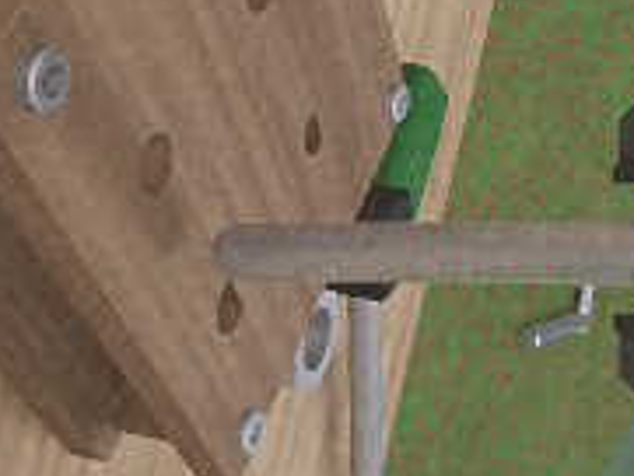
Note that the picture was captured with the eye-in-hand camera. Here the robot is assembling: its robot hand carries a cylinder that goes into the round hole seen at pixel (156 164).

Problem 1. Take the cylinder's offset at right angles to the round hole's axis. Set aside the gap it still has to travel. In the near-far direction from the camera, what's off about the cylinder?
It's too far from the camera.
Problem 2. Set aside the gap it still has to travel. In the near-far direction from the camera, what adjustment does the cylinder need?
Move it nearer the camera.
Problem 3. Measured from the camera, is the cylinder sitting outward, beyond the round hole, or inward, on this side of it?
Outward
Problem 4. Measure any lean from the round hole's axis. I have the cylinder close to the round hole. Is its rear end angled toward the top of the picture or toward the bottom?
Top
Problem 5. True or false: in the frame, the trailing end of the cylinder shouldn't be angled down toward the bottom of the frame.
False
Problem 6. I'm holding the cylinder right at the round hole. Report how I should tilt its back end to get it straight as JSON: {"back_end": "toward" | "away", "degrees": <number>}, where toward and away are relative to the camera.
{"back_end": "away", "degrees": 15}
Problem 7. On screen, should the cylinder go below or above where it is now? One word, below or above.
above
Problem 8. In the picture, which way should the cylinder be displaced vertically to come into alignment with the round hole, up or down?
Up
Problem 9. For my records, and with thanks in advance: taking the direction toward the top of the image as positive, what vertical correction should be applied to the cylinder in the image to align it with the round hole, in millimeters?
+8 mm
